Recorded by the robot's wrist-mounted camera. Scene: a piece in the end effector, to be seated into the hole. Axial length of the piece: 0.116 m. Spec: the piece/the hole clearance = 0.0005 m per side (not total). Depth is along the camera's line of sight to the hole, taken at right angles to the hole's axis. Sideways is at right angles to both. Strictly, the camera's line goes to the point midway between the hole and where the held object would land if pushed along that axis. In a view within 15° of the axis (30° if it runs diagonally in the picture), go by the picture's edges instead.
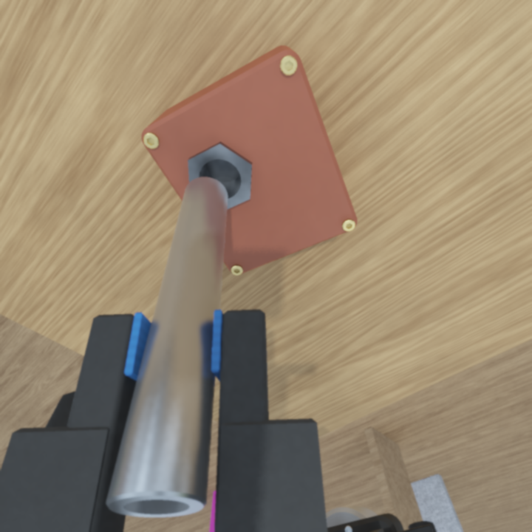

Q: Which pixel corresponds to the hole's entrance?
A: [220, 180]

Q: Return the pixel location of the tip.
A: [206, 196]

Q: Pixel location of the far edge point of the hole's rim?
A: [214, 198]

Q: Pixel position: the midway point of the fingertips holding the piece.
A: [185, 321]

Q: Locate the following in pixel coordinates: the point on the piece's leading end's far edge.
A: [201, 213]

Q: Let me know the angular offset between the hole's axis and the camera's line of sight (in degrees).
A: 22

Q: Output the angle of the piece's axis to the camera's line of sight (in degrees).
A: 32

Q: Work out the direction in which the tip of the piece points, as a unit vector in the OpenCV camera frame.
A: [-0.05, -0.69, 0.73]

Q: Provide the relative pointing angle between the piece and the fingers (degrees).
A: 17

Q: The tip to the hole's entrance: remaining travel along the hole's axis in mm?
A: 14.4 mm

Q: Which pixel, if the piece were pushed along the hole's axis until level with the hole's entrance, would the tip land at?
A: [210, 184]

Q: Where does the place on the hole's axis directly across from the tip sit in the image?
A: [216, 192]

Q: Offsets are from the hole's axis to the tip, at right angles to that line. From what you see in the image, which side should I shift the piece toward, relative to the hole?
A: The right

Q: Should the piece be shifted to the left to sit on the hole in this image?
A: No

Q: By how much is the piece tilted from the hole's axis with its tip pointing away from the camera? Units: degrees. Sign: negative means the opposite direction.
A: -6

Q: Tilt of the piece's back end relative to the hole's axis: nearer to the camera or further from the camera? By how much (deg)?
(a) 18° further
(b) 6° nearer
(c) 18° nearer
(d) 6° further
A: d

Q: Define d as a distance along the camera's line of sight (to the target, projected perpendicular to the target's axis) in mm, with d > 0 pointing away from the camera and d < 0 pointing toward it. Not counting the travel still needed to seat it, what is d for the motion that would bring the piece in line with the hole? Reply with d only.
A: -3.5

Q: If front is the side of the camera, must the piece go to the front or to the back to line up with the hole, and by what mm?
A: To the front, 3.5 mm.

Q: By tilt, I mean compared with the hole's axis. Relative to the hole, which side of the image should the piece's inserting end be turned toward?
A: Right

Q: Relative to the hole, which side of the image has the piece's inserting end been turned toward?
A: Left
